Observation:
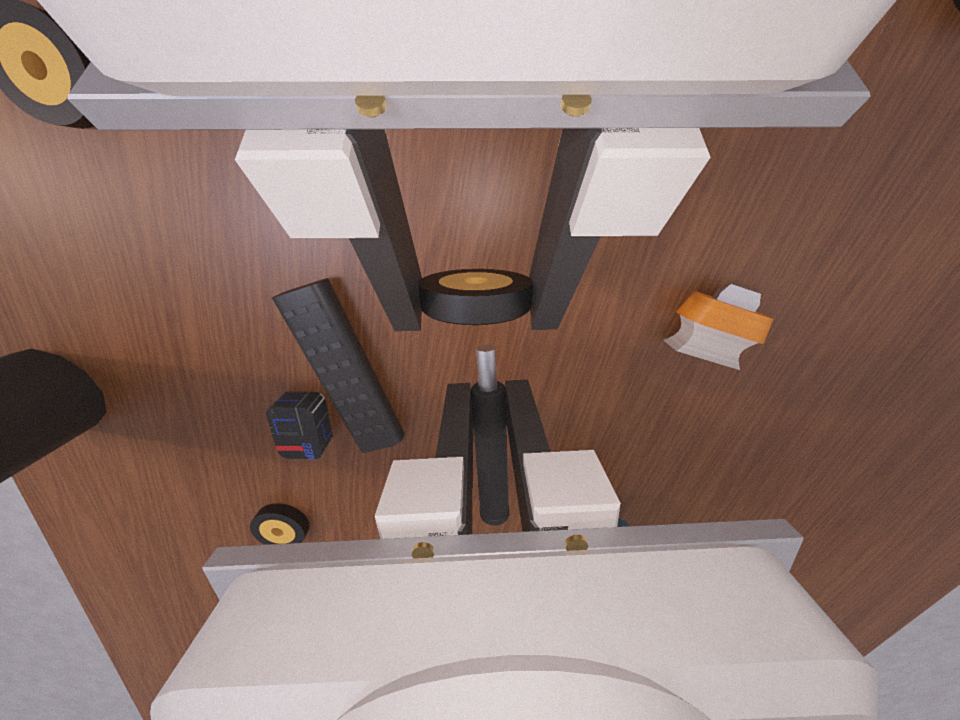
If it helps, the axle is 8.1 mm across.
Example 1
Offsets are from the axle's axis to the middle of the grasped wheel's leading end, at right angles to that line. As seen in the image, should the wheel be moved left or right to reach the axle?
Right
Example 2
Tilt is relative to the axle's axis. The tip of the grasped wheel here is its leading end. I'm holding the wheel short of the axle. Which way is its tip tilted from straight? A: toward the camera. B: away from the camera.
B
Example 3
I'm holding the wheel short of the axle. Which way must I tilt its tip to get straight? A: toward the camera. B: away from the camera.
A
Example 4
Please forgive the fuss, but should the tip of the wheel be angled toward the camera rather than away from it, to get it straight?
Yes
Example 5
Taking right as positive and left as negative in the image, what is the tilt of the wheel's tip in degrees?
-3°
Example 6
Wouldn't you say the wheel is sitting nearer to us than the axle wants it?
Yes
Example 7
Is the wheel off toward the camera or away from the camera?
toward the camera
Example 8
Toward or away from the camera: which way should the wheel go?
Away from the camera
